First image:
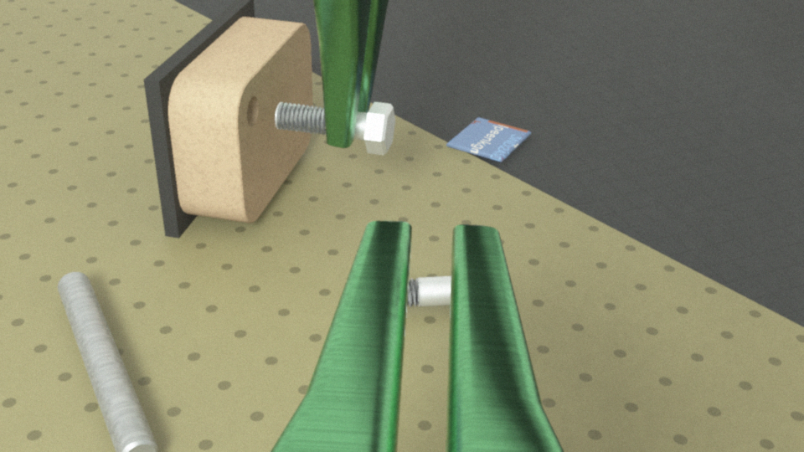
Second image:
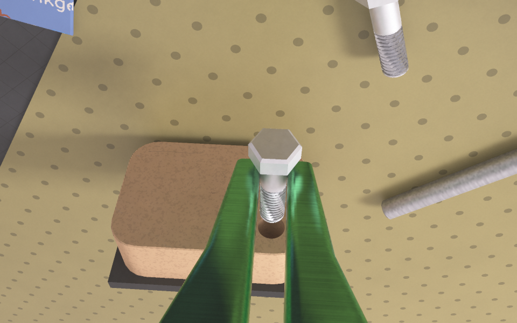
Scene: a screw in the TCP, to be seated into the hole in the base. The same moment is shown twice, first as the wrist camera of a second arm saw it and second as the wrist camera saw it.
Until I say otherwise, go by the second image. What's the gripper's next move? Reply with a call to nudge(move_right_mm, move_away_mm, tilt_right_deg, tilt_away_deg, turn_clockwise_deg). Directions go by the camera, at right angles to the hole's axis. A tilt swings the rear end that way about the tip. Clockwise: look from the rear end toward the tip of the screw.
nudge(0.0, -0.1, 0, 0, 0)
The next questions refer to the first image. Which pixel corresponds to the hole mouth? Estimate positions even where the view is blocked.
[252, 111]
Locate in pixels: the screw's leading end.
[279, 115]
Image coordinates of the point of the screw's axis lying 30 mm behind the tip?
[381, 128]
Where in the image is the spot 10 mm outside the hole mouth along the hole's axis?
[285, 115]
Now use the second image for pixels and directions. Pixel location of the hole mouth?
[271, 227]
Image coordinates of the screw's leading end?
[272, 212]
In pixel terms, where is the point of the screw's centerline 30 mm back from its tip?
[274, 149]
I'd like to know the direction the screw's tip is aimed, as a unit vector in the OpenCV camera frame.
[0.00, 0.64, 0.76]
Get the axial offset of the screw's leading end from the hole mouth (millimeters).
8.0 mm
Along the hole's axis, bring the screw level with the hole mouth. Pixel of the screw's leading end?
[271, 226]
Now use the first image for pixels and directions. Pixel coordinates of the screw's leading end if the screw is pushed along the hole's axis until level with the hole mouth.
[252, 111]
